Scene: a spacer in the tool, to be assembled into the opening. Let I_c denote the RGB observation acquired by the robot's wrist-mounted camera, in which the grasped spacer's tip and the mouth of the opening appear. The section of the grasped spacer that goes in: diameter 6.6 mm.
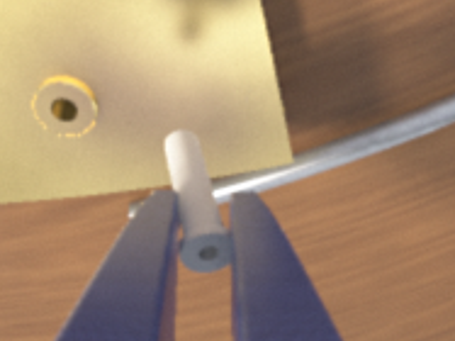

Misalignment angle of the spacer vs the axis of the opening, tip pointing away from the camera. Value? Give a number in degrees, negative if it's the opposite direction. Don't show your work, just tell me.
+3.6

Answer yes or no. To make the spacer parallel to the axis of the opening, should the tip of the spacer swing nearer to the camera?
yes

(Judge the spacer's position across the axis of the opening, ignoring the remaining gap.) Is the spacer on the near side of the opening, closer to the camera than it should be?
Yes

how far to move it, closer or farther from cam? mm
farther, 16.0 mm

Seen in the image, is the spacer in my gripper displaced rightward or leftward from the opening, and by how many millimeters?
Rightward, 26.3 mm

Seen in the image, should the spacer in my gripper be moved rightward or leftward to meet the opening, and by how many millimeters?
Leftward, 26.3 mm

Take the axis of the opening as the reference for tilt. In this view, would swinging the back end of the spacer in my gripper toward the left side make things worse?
No

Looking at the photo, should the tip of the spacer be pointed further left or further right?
It should be pointed further right.

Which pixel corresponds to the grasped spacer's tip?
(182, 144)

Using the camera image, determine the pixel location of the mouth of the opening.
(64, 110)

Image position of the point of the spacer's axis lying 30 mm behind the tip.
(208, 249)

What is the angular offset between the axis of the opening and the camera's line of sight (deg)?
35.3°

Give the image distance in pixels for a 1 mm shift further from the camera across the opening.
3.4

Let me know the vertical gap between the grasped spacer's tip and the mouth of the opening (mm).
24.0 mm

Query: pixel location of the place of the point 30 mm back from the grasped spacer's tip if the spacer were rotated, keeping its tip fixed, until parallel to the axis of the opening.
(173, 253)

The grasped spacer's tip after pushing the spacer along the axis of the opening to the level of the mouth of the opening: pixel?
(186, 83)

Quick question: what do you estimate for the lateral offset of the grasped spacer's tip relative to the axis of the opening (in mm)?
30.8 mm
